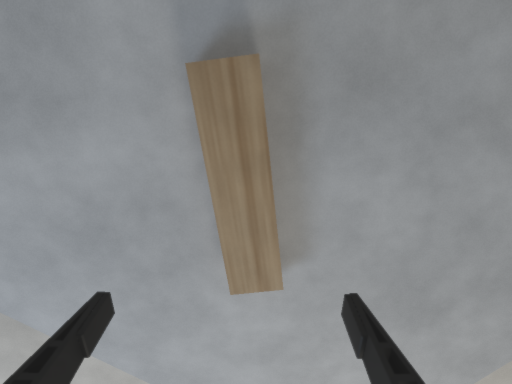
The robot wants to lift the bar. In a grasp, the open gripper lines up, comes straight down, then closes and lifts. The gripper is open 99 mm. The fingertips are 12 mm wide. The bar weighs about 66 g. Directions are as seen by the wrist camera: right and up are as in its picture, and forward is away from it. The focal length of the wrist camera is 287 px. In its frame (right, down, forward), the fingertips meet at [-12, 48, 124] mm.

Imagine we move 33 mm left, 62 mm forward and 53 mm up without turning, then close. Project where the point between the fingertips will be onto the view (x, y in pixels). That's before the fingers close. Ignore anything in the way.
[186, 184]

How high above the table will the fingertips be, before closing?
4 mm

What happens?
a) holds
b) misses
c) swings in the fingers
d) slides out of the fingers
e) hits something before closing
e
